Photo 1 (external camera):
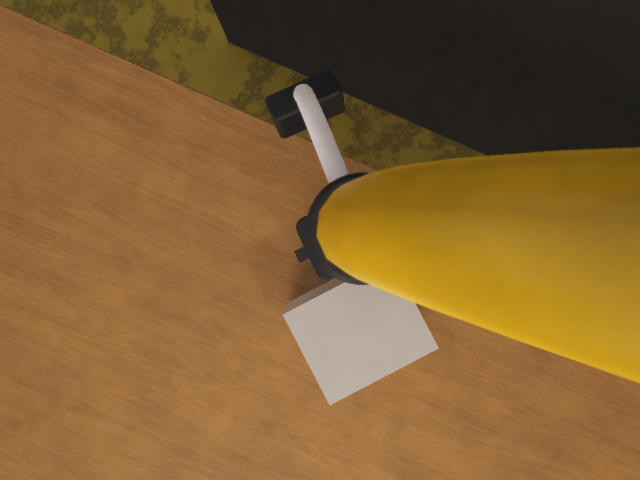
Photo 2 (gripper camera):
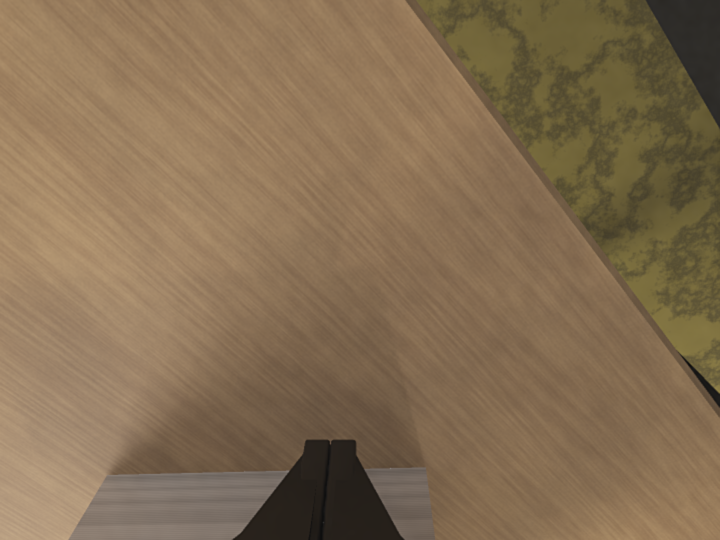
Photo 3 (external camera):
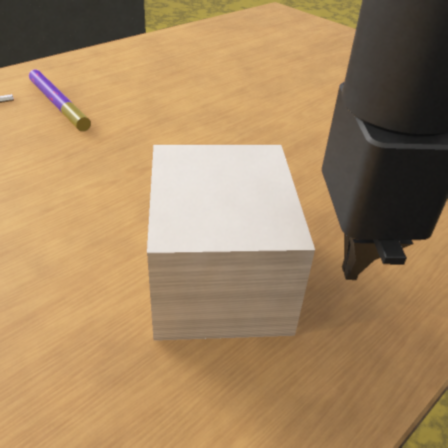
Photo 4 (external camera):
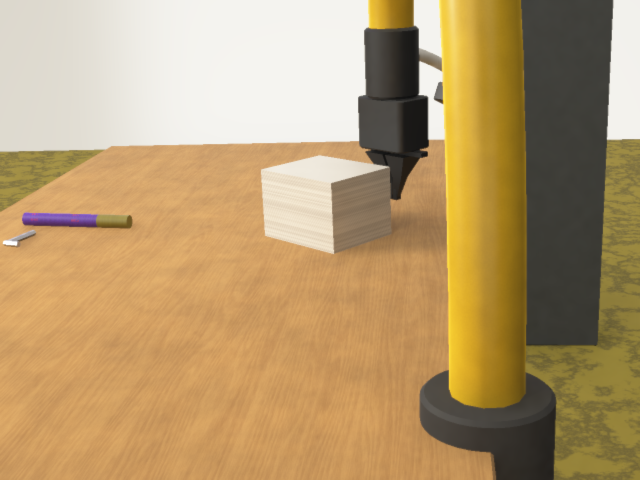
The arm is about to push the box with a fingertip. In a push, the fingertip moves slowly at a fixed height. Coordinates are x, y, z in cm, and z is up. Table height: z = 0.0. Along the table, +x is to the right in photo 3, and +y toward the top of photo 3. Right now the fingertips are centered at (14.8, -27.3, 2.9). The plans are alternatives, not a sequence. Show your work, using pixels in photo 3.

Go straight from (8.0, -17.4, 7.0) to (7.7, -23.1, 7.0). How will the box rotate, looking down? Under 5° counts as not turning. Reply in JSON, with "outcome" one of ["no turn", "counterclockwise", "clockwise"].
Center of mass: (221, 236)
Path: (247, 140) to (246, 183)
Looking along the push, its line passes 1.5 cm left of the center of mass.
Pushing on the left turns it clockwise.
Answer: {"outcome": "clockwise"}

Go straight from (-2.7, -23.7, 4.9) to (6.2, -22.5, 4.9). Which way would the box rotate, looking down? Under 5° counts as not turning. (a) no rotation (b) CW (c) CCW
Center of mass: (221, 236)
Path: (94, 206) to (222, 200)
Looking along the push, its line passes 2.7 cm left of the center of mass.
Pushing on the left turns it clockwise.
Answer: b
